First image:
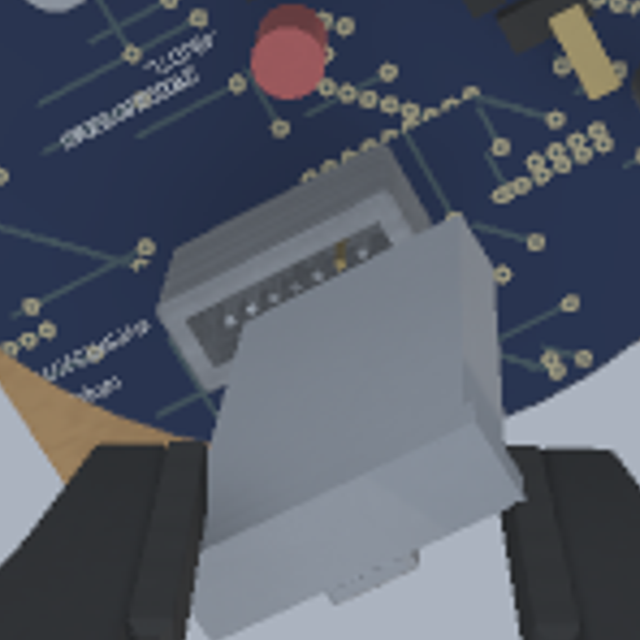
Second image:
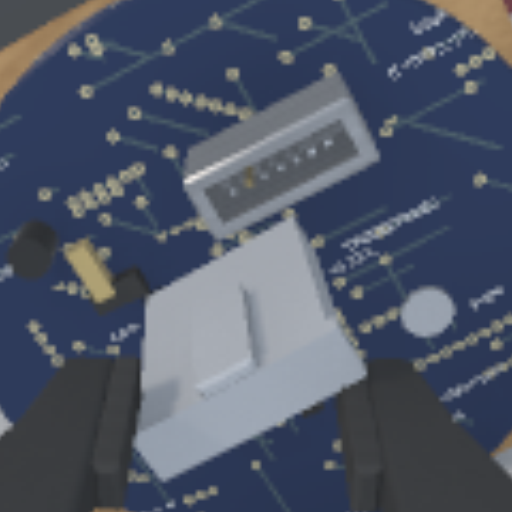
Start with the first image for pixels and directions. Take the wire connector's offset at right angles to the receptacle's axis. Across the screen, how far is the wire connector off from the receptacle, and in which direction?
5 mm to the right
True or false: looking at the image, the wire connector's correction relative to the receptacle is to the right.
False
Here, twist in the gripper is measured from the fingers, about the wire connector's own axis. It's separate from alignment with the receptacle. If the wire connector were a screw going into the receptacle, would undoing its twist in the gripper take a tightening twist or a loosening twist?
It would take a tightening twist of 31 degrees.
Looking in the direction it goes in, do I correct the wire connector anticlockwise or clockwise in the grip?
clockwise
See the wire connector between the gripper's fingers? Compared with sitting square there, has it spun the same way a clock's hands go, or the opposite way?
It has spun the opposite way to a clock's hands, by 31°.
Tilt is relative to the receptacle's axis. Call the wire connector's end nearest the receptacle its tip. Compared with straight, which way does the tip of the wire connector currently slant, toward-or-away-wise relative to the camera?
Toward the camera
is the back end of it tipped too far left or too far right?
left
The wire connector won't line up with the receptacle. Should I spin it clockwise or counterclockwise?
Spin it 2° clockwise.
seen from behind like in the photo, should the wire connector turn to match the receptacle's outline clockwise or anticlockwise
clockwise
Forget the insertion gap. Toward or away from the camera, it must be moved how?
Away from the camera
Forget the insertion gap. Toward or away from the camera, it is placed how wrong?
Too much toward the camera
